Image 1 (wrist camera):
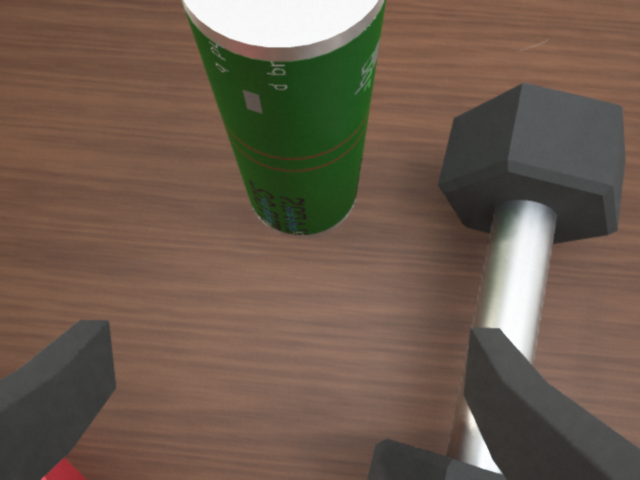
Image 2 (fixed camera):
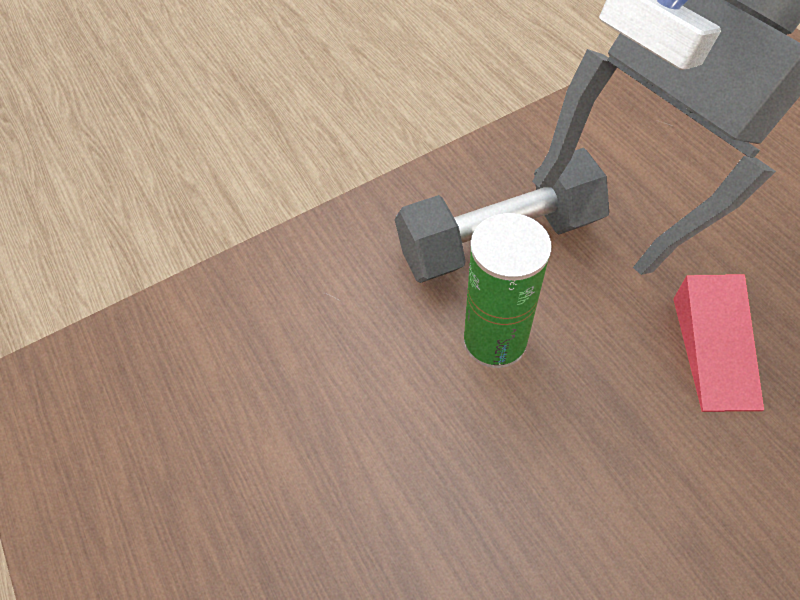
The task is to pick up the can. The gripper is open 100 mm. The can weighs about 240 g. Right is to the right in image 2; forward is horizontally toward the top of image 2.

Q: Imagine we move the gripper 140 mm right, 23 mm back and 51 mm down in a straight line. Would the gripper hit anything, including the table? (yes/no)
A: no
